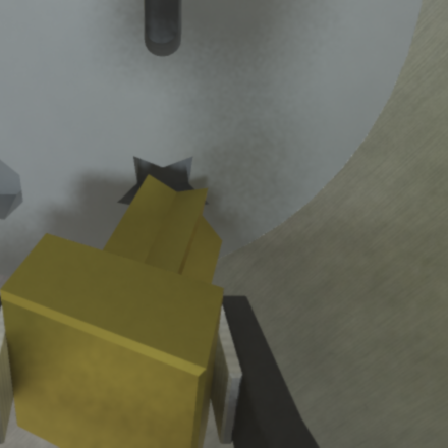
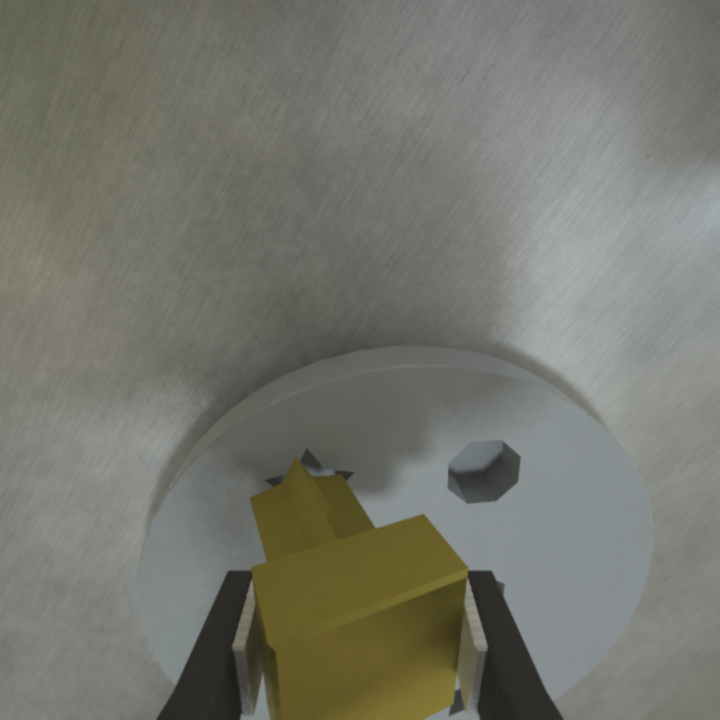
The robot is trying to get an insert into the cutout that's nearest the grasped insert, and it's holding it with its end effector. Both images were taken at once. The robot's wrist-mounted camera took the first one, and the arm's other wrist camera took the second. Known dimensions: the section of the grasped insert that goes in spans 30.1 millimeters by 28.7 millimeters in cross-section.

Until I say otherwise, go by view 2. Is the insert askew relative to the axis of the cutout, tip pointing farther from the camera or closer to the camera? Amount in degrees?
Farther, 2°
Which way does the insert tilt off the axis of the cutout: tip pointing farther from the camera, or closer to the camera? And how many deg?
Farther, 2°
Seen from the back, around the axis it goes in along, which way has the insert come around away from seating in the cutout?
Clockwise
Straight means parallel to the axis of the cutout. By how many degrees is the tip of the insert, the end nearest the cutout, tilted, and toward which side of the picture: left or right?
18° to the left
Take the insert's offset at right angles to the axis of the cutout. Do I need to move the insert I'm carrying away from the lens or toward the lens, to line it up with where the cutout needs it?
I need to move it away from the lens.
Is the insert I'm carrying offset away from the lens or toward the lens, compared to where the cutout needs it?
It's offset toward the lens.
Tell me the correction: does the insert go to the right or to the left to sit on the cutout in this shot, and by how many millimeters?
To the right, 4 millimeters
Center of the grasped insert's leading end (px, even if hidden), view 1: (176, 213)
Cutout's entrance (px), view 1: (162, 190)
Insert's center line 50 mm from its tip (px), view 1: (116, 350)
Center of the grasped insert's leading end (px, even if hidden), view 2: (297, 496)
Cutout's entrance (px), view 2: (311, 488)
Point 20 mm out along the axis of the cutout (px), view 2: (309, 530)
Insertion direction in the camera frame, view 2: [-0.09, -0.35, 0.93]
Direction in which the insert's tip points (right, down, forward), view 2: [-0.39, -0.31, 0.87]
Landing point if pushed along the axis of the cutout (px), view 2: (298, 481)
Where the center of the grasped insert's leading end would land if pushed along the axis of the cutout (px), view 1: (175, 198)
